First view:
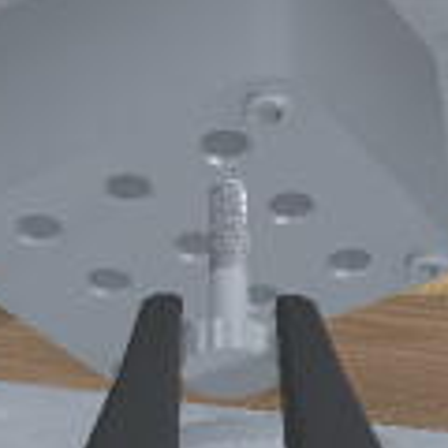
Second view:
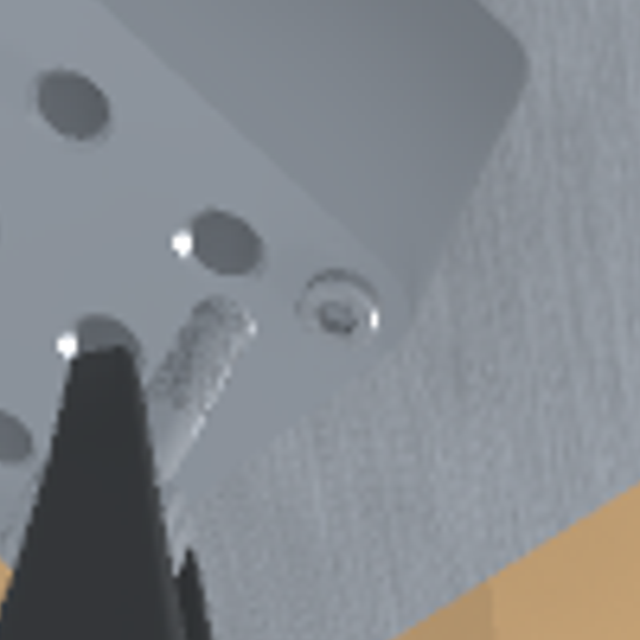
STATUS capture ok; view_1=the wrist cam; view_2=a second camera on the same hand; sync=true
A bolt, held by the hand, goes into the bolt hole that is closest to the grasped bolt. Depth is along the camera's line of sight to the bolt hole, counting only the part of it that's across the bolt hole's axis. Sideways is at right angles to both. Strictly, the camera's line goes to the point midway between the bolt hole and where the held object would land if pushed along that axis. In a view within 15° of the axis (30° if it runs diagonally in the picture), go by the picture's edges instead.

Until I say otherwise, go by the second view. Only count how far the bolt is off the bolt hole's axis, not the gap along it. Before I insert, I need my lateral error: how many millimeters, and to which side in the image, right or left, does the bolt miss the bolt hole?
3.0 mm, right

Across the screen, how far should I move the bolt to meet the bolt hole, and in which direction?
3.0 mm to the left

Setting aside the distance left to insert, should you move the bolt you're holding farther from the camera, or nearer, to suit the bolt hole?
Farther

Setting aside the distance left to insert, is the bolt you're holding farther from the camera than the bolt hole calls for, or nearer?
Nearer

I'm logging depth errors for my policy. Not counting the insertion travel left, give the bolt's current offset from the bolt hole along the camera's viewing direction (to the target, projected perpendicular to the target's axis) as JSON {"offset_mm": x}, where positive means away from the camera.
{"offset_mm": -2.3}
